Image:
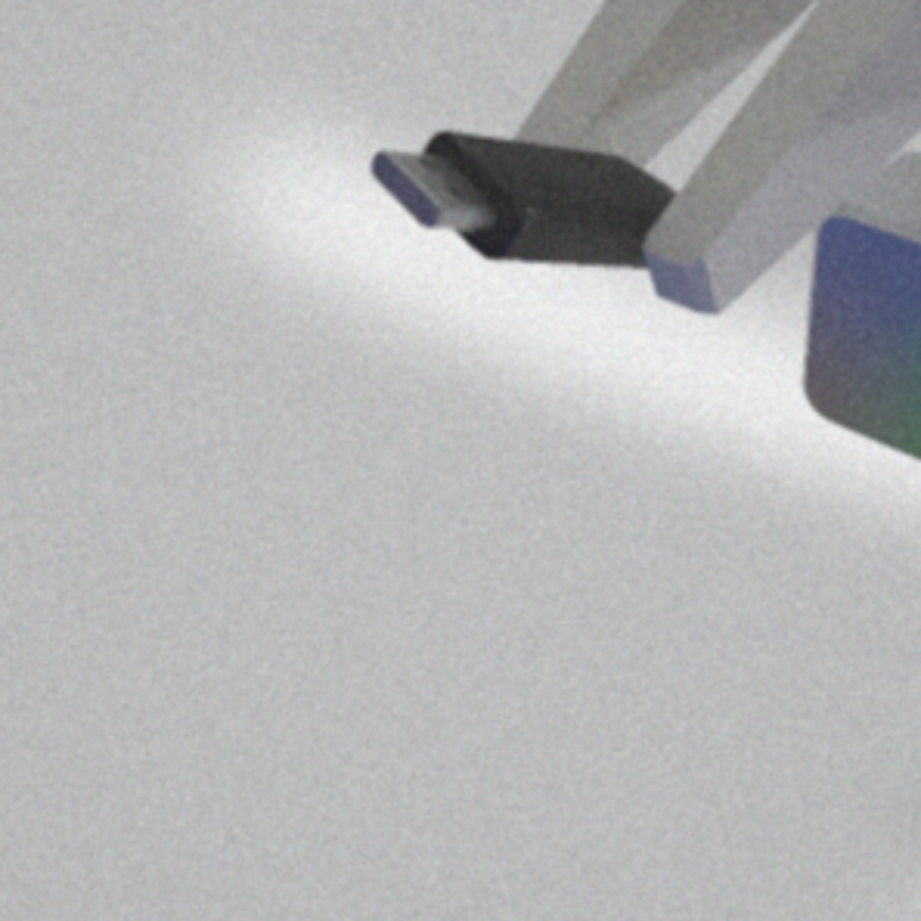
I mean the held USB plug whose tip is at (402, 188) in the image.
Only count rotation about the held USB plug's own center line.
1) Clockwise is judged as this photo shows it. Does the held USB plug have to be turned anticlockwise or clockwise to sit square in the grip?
Anticlockwise
